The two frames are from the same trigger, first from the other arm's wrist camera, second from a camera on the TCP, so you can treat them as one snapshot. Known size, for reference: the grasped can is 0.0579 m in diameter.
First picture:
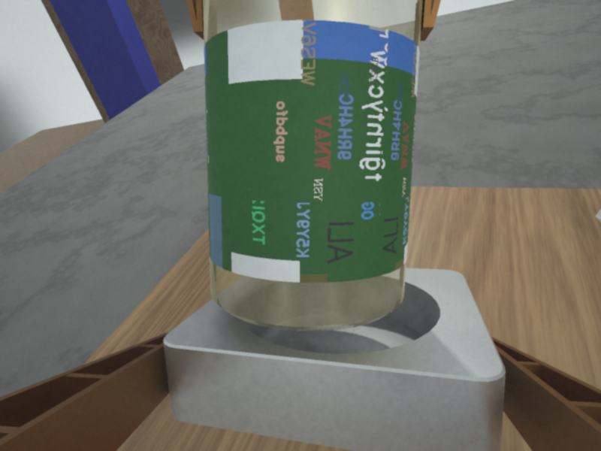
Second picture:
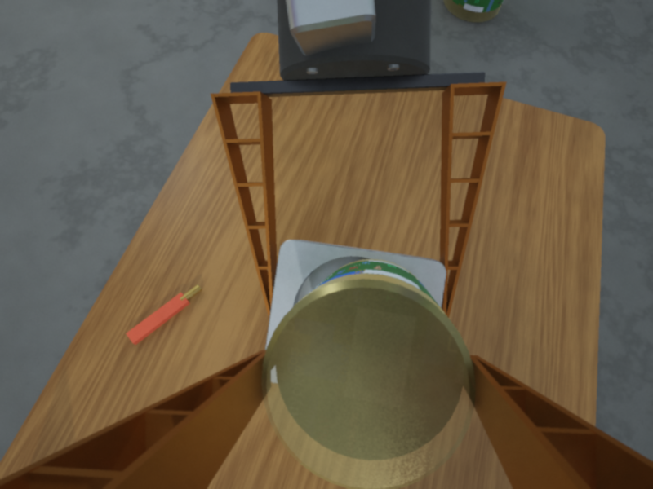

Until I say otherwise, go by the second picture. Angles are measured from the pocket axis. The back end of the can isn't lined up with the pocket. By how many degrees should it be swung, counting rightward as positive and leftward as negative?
+3°
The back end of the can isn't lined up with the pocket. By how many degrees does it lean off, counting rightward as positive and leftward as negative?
-3°
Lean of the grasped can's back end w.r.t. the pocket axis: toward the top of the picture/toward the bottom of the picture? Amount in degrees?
down, 1°
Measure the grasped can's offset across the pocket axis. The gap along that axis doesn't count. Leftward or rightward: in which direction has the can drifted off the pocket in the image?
Rightward
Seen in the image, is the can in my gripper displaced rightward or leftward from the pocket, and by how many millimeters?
Rightward, 9.4 mm
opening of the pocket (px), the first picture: (338, 302)
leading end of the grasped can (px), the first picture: (307, 291)
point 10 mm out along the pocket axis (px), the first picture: (337, 271)
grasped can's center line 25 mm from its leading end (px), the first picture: (308, 211)
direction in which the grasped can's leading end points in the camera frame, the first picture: [-0.02, 0.99, 0.16]
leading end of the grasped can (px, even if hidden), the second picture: (372, 319)
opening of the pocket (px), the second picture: (352, 316)
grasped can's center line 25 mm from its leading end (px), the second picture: (370, 332)
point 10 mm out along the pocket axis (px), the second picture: (352, 321)
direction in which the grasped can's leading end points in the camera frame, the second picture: [0.12, -0.01, 0.99]
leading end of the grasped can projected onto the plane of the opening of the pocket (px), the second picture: (372, 317)
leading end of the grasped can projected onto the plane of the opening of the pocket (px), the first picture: (307, 301)
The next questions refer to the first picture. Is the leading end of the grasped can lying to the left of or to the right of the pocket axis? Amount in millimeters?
left, 9.4 mm
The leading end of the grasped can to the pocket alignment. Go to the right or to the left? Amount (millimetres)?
right, 9.4 mm
